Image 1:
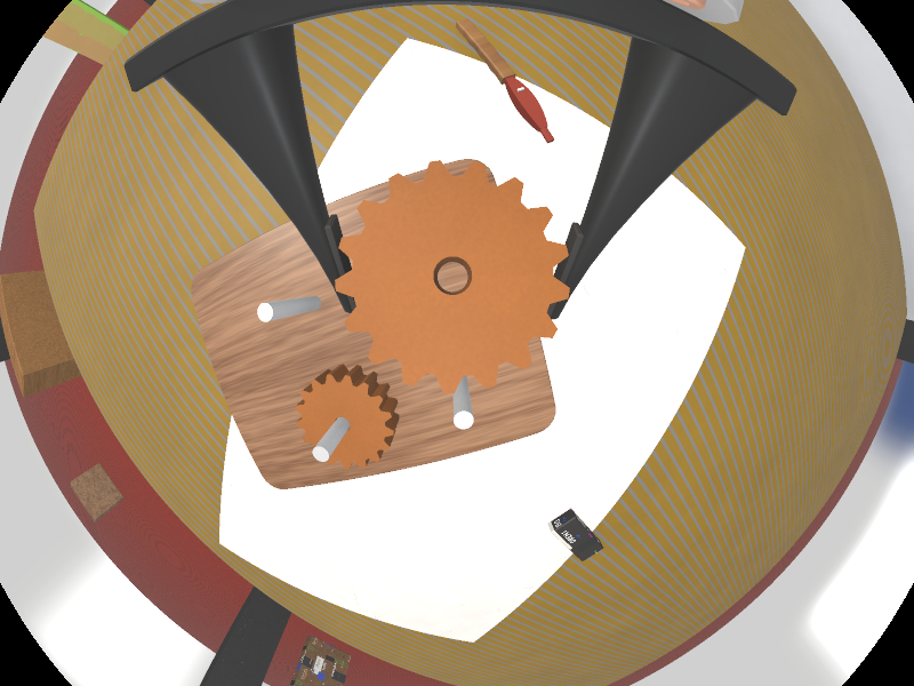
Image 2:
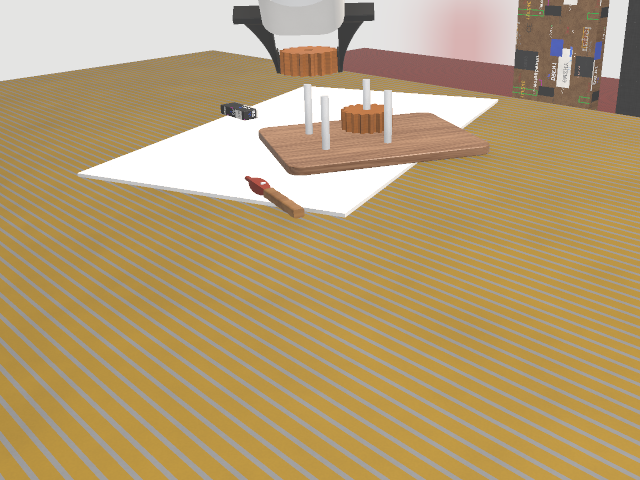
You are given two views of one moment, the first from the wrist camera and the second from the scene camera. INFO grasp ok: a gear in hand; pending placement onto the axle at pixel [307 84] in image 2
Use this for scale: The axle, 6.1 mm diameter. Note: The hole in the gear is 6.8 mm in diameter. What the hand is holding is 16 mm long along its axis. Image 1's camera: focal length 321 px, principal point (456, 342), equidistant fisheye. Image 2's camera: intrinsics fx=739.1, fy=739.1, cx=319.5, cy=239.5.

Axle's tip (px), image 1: (463, 420)
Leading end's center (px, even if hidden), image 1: (452, 277)
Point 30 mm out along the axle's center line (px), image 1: (468, 476)
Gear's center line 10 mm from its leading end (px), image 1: (452, 276)
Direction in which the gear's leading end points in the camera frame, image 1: [-0.01, -0.19, 0.98]
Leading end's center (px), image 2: (309, 71)
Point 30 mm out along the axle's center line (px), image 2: (305, 46)
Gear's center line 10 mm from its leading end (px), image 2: (308, 58)
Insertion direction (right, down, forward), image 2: [0.03, 0.92, 0.38]
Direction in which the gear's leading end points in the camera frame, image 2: [0.03, 0.92, 0.38]
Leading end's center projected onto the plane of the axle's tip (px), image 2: (310, 95)
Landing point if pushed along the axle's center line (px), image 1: (452, 278)
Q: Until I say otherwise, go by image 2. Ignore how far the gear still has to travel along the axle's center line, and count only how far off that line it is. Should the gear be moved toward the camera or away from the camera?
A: away from the camera
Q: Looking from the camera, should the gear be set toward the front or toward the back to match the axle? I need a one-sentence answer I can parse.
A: It should be set toward the back.
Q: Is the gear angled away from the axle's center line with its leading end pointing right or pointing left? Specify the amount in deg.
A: 0°
